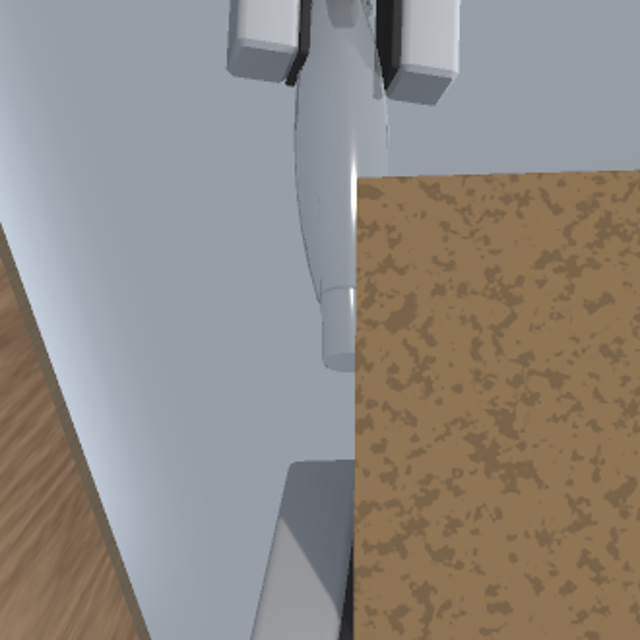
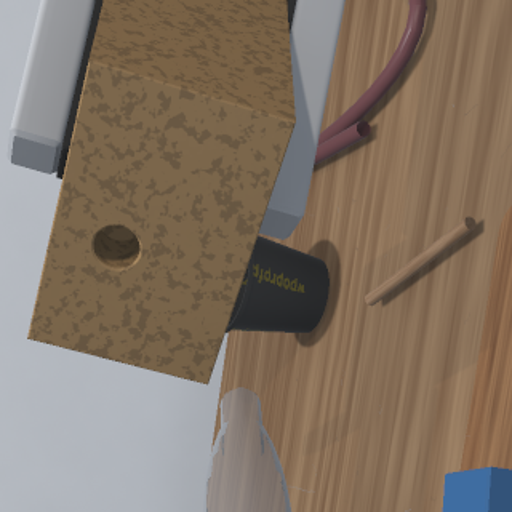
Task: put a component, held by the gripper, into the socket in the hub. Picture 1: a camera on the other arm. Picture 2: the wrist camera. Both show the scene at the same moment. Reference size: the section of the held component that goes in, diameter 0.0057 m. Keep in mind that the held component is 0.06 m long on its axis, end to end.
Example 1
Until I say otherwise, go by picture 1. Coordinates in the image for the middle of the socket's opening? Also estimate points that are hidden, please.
(545, 290)

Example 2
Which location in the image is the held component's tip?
(347, 362)

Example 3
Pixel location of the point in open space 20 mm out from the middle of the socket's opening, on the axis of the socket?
(538, 124)

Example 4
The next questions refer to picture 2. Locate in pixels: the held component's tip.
(240, 404)

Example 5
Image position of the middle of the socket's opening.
(116, 248)

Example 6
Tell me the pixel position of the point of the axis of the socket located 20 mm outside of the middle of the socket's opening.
(104, 326)

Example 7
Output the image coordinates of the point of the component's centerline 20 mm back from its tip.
(245, 488)

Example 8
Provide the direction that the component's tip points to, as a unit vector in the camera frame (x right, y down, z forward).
[-0.04, -0.65, 0.76]

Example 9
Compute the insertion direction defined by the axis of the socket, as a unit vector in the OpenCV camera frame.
[-0.01, -0.66, 0.75]

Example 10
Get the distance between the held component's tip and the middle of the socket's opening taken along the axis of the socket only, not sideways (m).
0.0010 m

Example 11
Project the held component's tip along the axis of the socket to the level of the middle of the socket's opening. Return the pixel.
(240, 400)

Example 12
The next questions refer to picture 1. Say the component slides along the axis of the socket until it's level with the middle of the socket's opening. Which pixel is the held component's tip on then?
(347, 370)

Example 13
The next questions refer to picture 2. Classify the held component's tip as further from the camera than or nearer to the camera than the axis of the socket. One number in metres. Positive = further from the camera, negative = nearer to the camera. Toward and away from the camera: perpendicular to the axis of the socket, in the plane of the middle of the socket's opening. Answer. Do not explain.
0.0221

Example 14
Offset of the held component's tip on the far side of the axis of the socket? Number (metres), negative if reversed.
0.0221

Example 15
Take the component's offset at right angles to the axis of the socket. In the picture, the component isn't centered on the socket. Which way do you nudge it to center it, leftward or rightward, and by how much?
Leftward, 18.2 mm

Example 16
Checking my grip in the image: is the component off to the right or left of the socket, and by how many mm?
Right, 18.2 mm

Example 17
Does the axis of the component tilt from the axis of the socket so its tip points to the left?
Yes

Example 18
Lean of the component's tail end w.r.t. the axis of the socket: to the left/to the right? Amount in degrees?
Right, 2 deg
